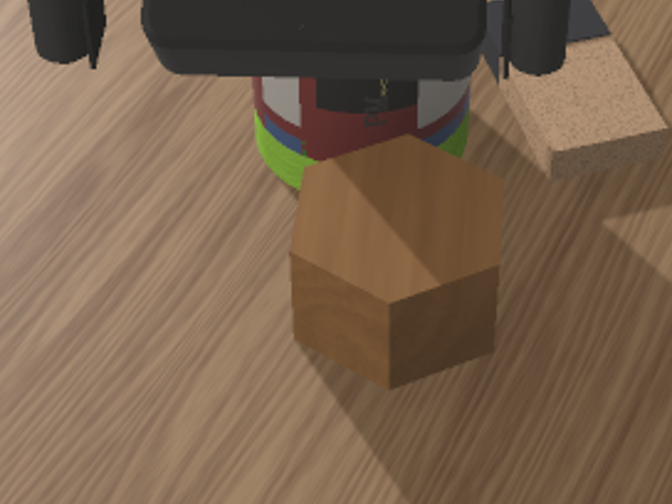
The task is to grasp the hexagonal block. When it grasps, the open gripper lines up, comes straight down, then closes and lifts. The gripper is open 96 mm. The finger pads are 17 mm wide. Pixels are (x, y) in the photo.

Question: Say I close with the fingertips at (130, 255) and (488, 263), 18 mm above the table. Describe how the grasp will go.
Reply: A finger hits the hexagonal block on the way in.
